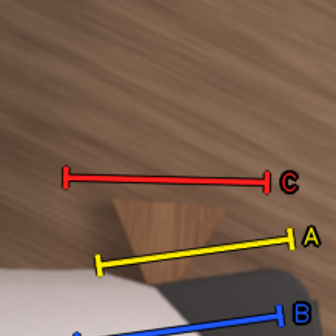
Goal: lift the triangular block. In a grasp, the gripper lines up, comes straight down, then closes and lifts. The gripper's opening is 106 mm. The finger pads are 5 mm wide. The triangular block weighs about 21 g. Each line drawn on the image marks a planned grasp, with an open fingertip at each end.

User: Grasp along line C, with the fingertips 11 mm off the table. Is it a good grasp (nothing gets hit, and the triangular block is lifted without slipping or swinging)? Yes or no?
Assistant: No
